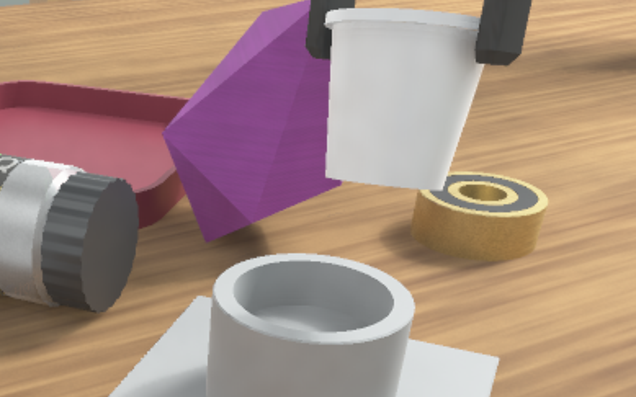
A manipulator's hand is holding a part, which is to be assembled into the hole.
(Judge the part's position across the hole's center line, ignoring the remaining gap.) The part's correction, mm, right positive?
-11 mm
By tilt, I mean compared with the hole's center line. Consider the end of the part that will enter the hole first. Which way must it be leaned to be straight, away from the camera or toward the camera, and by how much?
Away from the camera, 17°
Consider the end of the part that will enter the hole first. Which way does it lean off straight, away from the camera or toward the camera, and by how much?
Toward the camera, 17°
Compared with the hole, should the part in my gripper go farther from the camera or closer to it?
It should go farther from the camera.
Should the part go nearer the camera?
No
